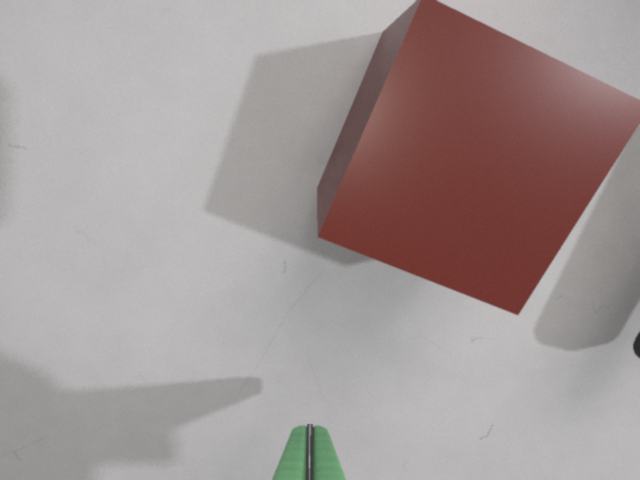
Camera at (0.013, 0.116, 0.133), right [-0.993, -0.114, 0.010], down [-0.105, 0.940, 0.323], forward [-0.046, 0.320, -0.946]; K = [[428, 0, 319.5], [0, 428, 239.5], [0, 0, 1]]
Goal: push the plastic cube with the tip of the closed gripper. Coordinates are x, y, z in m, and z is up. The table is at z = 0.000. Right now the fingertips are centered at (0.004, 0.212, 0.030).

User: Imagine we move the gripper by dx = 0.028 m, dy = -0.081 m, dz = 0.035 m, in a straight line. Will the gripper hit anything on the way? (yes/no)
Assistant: no

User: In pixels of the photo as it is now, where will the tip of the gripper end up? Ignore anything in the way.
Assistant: (186, 176)
